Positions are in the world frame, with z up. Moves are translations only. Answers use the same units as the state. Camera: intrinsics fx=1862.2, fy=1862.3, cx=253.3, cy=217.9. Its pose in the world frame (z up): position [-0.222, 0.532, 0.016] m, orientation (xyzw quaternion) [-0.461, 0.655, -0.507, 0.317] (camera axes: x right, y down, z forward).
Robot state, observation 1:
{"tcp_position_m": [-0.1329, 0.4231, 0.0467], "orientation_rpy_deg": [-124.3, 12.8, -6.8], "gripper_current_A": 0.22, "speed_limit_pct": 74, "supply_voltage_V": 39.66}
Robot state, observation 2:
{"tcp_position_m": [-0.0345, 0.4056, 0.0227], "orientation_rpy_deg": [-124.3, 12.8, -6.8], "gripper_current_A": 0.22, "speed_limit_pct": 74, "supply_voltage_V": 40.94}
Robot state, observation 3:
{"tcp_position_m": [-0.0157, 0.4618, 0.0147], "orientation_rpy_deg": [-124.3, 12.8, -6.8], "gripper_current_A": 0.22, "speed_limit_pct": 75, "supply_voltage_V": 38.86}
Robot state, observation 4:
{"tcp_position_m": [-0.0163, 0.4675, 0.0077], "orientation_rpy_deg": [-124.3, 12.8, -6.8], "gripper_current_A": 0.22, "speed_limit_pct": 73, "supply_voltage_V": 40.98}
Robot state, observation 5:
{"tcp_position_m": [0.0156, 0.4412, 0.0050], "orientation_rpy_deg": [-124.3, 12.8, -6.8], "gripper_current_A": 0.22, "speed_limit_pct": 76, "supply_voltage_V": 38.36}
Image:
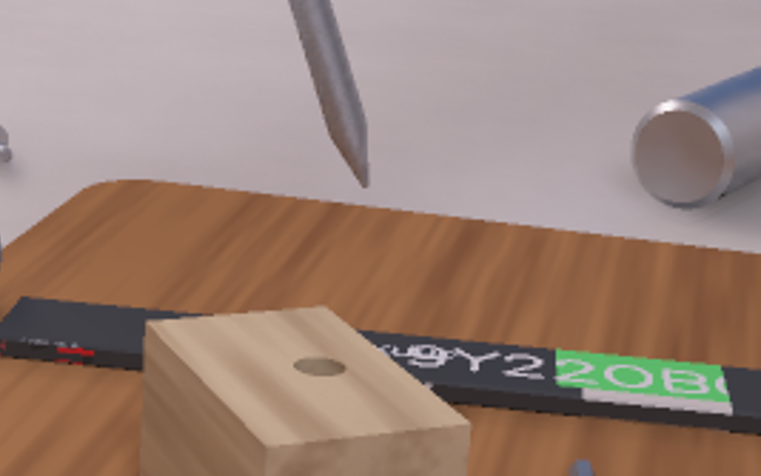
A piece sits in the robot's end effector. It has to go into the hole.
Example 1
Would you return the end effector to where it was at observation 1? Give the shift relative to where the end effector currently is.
[-0.1485, -0.0181, 0.0417]
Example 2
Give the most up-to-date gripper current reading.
0.22 A
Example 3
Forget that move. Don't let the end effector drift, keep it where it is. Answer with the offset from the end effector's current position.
[0.0000, 0.0000, 0.0000]
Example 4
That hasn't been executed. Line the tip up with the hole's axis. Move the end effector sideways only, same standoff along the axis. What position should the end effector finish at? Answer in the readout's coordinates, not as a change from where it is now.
[0.0180, 0.4452, 0.0050]
